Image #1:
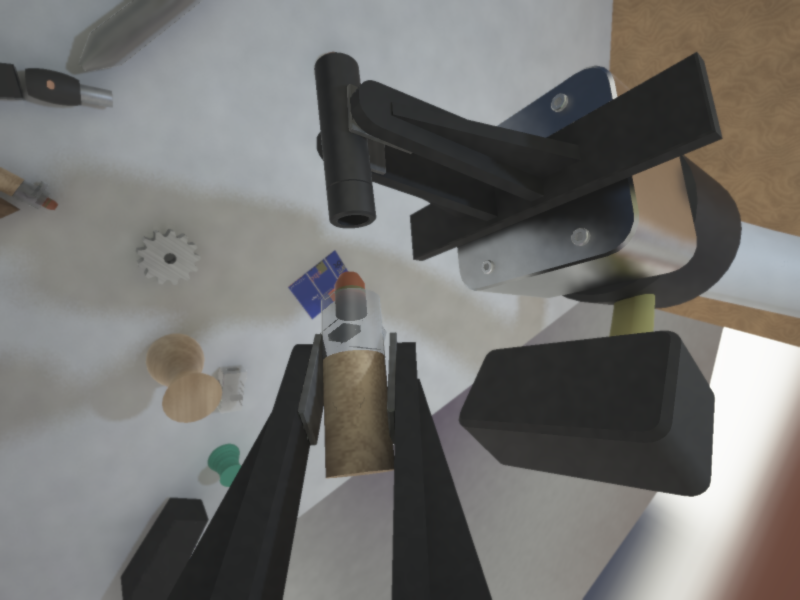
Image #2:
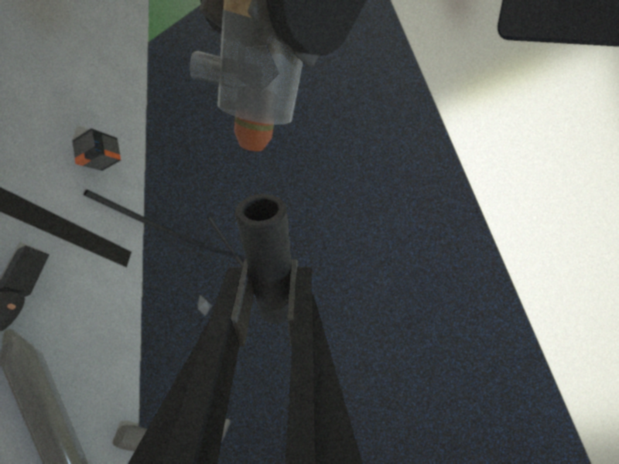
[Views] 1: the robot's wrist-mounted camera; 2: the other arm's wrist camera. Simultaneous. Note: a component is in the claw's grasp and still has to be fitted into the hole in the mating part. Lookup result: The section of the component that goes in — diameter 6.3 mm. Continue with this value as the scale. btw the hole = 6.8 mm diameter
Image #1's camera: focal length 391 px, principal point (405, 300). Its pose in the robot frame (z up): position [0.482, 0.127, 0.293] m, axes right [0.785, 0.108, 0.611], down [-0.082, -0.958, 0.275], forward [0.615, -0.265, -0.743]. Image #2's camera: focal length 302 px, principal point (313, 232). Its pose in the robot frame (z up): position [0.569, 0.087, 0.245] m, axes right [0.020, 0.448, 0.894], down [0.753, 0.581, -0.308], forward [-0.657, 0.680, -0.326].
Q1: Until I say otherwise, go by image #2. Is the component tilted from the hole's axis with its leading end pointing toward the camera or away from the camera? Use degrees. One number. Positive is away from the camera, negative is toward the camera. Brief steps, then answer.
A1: If it were straight, the component would be seen about 62° from end-on
It's seen about 70° from end-on
Its tail end leans 70 - 62 = 8° away from the camera, so its leading end points toward the camera
Final answer: -8
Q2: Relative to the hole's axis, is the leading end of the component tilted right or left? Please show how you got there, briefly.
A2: Leading end at (251, 146)
10 mm back along its center line: (259, 84)
If it were straight, that would be at (241, 85)
The difference has a component of 17.6 px right
At about 6.64 px/mm, that's 17.6 / 6.64 = 2.7 mm
Its tail end leans asin(2.7 / 10) = 16° that way, so its leading end points left
Final answer: left
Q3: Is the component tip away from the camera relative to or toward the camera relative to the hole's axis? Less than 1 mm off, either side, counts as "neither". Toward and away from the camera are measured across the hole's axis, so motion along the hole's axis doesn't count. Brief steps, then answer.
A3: Image #2: leading end at (251, 146), hole at (260, 208)
Image #1: leading end at (349, 276), hole at (353, 221)
Let g be the gap along the axis, d the offset away from image #2's camera, and s the offset to the right in image #2
s ≈ 0.2 mm
In image #2 it looks 10.8 mm out along the axis: 0.77 g + 0.64 d = 10.8
In image #1 it looks -2.1 mm across the axis (right is positive): -0.94 d + 0.34 s = -2.1
Solving: g = 12.1 mm, d = 2.3 mm
Final answer: away
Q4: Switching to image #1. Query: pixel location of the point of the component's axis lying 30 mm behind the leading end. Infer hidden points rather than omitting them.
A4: (358, 424)
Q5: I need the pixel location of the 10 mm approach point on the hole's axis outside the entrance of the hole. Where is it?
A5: (358, 266)
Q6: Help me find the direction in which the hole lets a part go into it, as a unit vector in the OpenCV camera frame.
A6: [-0.12, -0.98, 0.14]
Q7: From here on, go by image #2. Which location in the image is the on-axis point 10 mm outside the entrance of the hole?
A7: (253, 164)
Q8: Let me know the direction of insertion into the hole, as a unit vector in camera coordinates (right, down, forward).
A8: [0.00, 0.71, 0.71]
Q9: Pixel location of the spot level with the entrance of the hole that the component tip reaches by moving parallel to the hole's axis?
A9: (260, 201)
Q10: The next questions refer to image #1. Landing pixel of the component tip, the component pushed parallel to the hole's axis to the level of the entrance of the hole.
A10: (343, 220)
